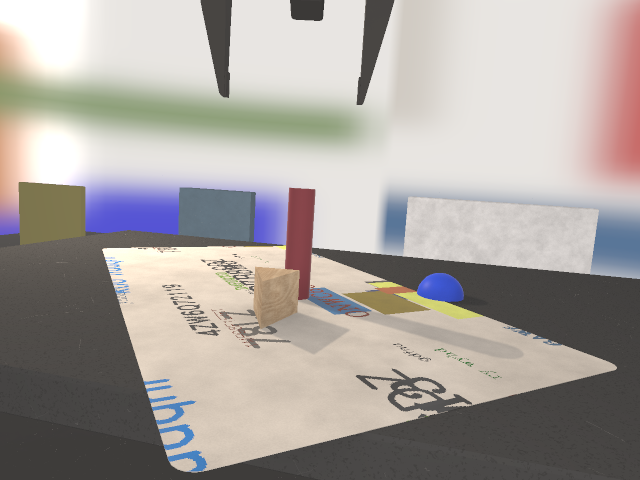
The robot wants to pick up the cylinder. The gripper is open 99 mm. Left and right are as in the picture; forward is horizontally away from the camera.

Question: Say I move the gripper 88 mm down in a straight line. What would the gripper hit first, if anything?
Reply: Nothing
